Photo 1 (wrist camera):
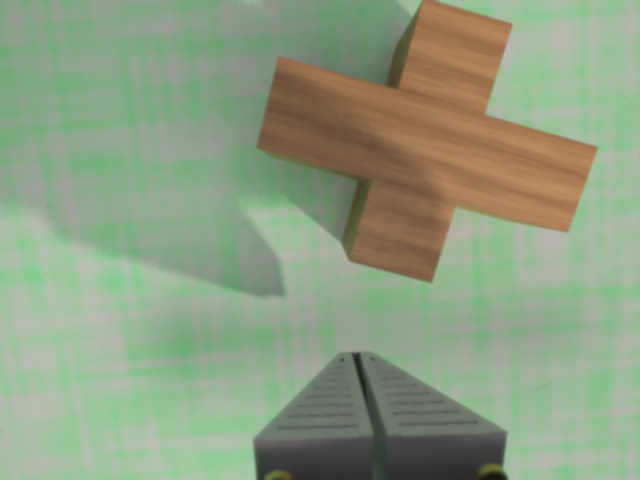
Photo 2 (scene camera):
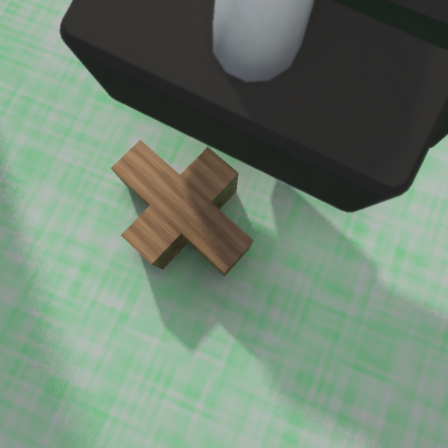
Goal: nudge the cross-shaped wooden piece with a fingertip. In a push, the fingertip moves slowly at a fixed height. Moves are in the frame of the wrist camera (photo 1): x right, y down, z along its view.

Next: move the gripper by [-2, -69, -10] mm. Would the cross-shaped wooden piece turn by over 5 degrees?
Yes.

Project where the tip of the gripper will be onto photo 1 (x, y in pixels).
[349, 116]

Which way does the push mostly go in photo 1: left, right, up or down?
up

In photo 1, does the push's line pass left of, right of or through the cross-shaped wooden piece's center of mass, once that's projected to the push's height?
Left of it

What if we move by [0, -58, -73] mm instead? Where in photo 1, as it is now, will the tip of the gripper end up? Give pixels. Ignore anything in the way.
[417, 35]
